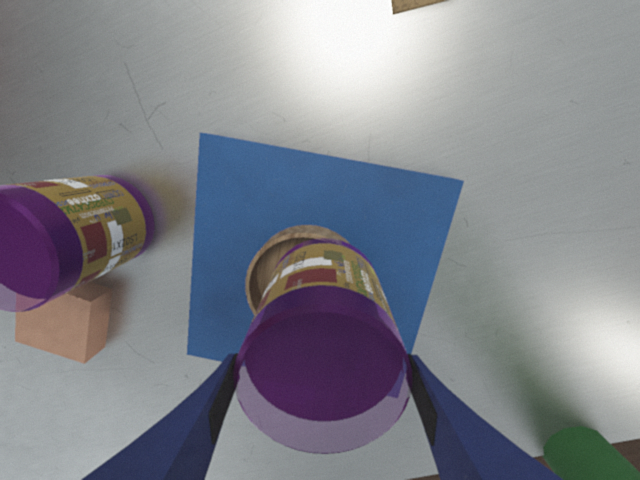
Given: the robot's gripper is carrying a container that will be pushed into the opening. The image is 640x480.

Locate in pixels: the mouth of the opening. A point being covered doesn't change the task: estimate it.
(304, 291)
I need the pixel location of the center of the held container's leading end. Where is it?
(324, 287)
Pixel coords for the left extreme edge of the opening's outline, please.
(249, 278)
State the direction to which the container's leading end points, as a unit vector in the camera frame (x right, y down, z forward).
[0.02, -0.28, 0.96]
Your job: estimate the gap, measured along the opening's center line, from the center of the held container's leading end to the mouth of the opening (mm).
3.5 mm
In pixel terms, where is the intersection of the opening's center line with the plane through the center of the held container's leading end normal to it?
(303, 294)
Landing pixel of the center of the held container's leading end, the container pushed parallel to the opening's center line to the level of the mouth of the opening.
(324, 285)
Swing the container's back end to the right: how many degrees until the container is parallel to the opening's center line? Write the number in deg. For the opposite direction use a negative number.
-3
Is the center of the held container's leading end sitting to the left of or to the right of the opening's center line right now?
Right
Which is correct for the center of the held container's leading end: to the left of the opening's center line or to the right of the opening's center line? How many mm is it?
Right, 11.3 mm
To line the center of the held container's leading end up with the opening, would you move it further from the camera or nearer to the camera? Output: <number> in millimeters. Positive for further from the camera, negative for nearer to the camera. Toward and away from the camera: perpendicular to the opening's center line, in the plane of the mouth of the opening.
+7.3
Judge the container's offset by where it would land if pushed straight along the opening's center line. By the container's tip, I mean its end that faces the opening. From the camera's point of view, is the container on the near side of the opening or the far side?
The near side.
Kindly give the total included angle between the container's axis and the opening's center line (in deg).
4 deg
